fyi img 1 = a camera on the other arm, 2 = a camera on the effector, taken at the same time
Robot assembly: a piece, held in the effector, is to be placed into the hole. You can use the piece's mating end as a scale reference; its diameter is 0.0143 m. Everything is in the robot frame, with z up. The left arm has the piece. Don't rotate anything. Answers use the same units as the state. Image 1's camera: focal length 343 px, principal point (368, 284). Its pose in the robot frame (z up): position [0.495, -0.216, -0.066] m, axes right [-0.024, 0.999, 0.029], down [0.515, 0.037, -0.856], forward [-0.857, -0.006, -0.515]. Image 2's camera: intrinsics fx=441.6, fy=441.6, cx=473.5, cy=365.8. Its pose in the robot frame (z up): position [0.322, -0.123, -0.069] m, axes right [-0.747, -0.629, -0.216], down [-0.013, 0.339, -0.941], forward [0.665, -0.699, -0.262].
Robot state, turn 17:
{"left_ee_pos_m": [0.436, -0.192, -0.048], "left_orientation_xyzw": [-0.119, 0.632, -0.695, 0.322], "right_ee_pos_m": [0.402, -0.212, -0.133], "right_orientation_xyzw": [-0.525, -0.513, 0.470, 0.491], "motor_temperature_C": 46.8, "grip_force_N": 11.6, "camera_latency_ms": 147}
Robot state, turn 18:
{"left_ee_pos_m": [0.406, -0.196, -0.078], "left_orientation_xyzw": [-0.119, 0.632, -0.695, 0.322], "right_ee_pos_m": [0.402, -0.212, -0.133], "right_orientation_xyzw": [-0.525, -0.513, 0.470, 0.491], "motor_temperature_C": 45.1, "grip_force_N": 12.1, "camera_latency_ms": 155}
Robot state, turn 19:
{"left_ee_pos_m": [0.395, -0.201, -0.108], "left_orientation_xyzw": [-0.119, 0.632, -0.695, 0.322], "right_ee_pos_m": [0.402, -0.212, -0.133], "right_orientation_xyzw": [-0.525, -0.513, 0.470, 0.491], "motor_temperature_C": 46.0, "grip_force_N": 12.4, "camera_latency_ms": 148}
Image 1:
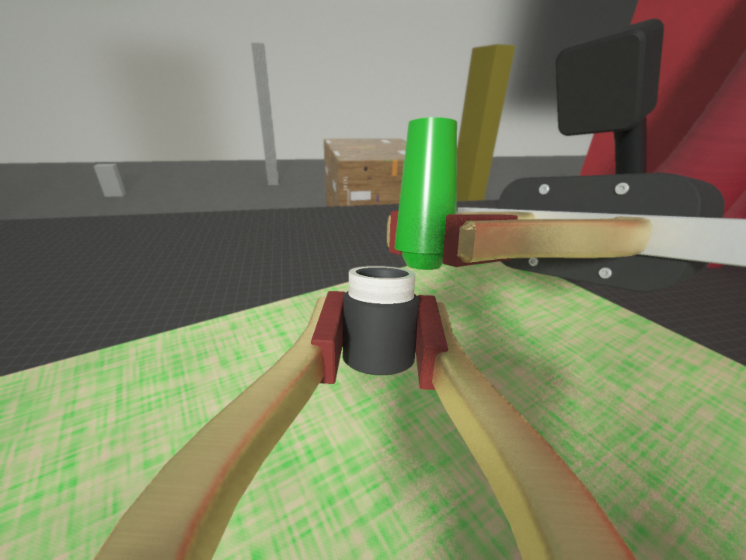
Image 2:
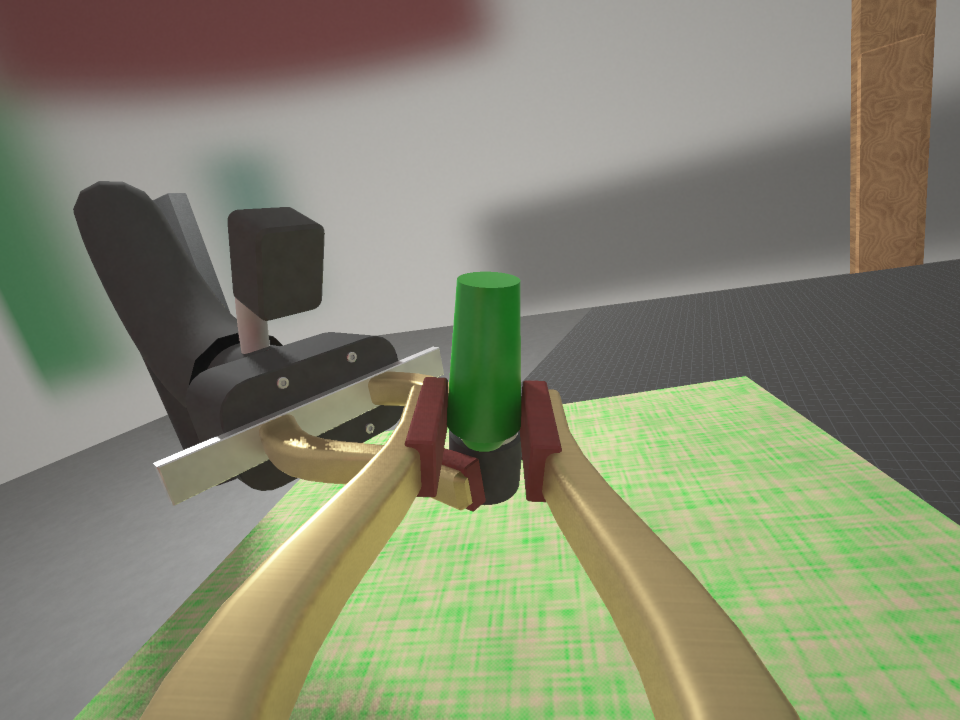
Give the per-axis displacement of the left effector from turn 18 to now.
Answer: [-0.011, -0.005, -0.030]
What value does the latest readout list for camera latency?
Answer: 148 ms
